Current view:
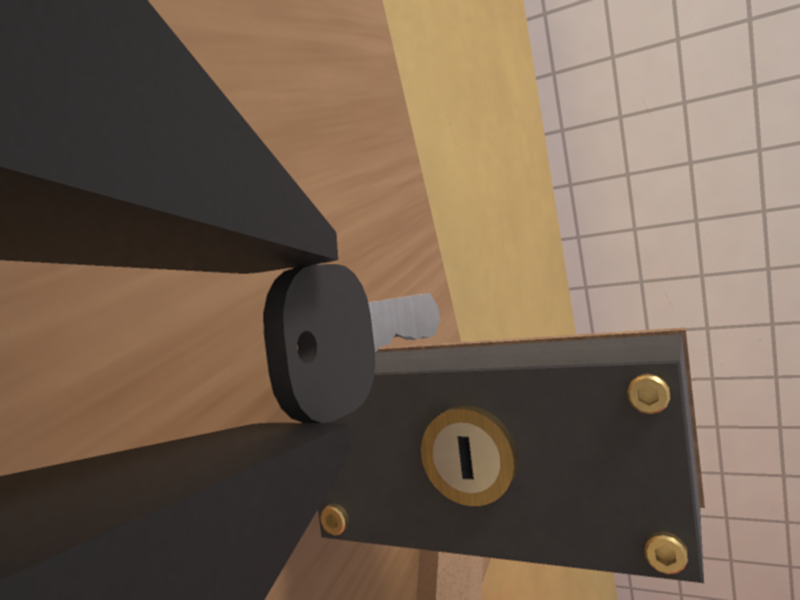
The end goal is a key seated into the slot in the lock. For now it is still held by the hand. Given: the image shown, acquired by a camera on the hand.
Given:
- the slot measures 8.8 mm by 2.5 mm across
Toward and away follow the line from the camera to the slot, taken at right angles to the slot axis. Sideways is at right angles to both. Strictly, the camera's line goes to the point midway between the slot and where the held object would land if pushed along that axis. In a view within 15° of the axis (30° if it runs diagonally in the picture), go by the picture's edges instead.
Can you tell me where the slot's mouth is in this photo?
(465, 457)

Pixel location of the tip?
(434, 314)

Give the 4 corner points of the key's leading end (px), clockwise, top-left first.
(428, 308), (438, 307), (439, 320), (429, 321)

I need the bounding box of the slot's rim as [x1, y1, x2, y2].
[457, 436, 474, 479]

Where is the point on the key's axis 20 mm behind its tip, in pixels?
(383, 326)

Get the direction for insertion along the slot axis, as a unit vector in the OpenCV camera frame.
[0.45, -0.07, 0.89]

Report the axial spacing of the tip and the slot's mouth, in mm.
7.1 mm

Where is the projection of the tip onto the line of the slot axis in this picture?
(452, 469)

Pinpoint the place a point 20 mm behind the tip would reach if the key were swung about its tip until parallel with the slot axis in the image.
(383, 326)

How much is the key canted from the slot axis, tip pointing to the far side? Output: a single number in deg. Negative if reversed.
0

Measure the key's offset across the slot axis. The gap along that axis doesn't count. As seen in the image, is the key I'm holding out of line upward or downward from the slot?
upward

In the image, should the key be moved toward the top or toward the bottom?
Bottom
